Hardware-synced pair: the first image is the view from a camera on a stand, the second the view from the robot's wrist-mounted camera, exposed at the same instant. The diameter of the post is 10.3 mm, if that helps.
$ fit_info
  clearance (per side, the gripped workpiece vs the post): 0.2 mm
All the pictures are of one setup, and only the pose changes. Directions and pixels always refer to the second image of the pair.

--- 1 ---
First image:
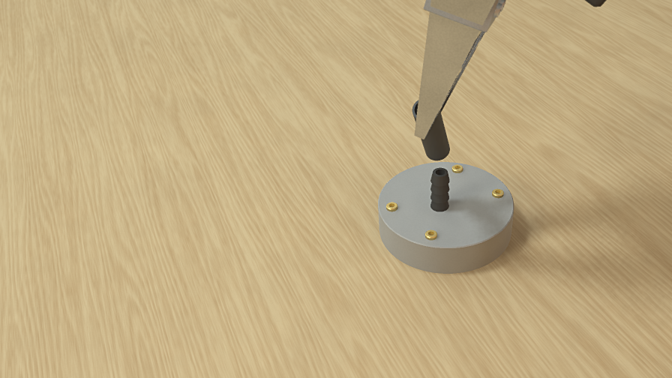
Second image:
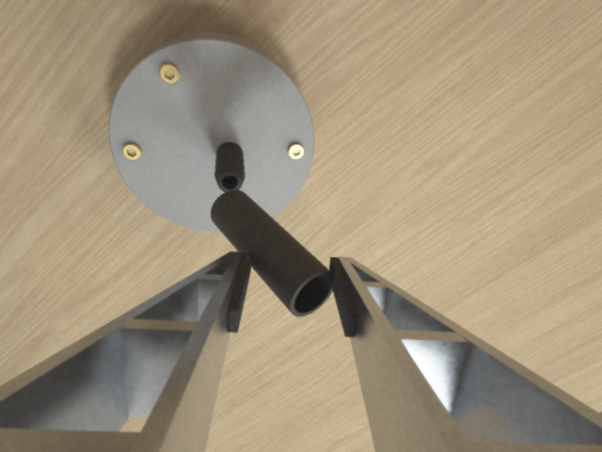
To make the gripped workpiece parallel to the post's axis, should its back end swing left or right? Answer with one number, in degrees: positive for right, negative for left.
-27
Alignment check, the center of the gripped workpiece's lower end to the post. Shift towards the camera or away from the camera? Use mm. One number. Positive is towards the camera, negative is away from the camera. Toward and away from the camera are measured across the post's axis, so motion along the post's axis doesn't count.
2
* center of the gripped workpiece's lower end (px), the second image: (230, 208)

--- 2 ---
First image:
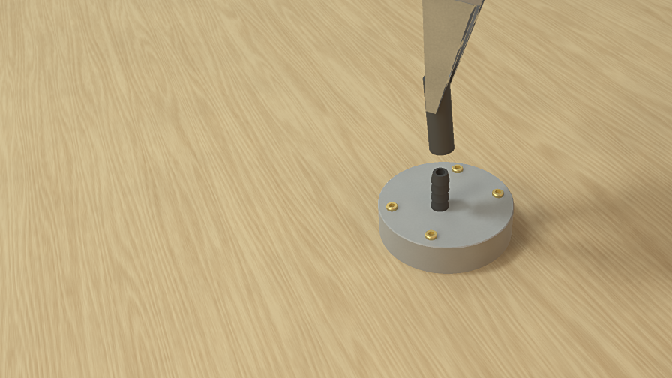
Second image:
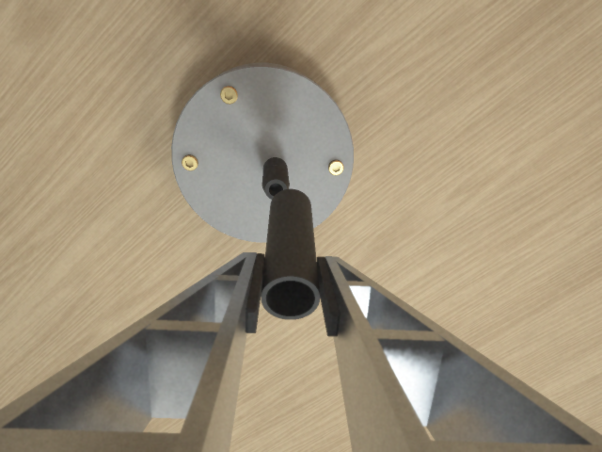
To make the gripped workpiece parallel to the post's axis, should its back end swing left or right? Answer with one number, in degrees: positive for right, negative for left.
3
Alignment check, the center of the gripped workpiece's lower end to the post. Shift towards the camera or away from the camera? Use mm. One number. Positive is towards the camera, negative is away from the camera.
-1
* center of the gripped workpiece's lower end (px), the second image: (290, 206)

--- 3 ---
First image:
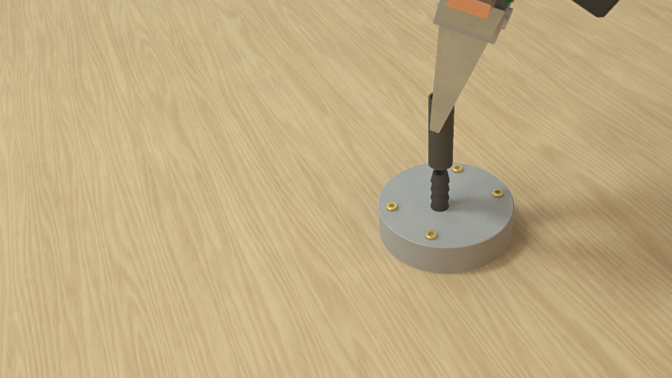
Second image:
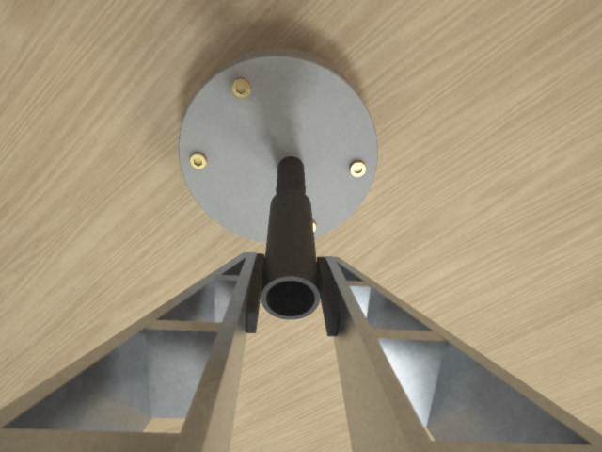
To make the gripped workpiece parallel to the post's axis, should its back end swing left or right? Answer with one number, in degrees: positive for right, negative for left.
0
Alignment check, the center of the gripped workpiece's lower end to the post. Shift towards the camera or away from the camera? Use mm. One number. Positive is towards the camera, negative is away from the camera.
0
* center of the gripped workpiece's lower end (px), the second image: (290, 206)

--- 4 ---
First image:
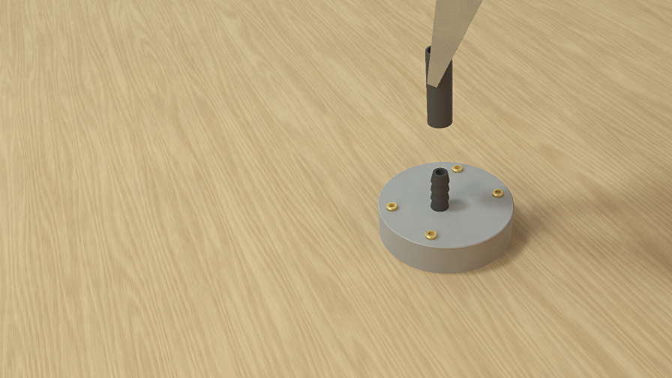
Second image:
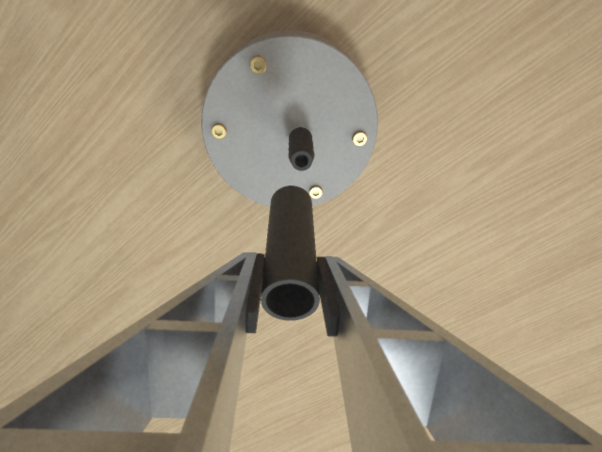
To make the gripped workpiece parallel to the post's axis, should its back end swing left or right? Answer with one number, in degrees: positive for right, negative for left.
0
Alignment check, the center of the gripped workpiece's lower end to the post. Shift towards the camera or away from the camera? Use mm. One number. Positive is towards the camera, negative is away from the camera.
1
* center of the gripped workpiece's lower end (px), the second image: (291, 203)
